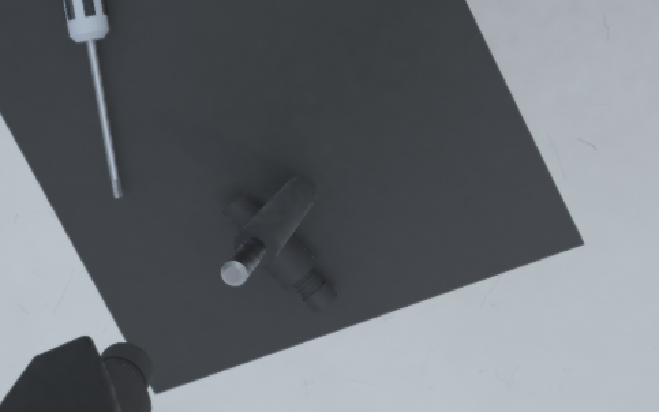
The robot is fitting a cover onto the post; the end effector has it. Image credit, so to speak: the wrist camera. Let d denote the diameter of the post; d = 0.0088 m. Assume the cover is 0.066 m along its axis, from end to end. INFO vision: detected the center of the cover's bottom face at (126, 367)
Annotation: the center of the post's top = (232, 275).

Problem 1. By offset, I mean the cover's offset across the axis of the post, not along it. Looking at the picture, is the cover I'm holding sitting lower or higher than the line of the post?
lower

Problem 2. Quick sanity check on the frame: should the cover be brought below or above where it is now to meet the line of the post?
Above

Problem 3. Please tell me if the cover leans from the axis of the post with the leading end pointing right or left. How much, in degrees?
Left, 9°

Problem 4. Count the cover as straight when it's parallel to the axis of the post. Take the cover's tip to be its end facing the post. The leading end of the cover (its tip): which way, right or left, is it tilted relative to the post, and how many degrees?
Left, 9°

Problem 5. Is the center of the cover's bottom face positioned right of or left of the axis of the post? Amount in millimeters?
Left, 10.2 mm

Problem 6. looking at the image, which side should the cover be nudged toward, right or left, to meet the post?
right
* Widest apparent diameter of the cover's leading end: 57 px
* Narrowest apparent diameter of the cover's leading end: 49 px
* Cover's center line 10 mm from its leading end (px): (116, 386)
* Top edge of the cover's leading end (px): (126, 341)
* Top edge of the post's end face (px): (233, 266)
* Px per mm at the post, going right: 3.0
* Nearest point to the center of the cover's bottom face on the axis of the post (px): (164, 357)
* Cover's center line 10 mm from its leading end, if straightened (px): (109, 386)
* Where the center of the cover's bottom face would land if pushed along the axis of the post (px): (201, 284)
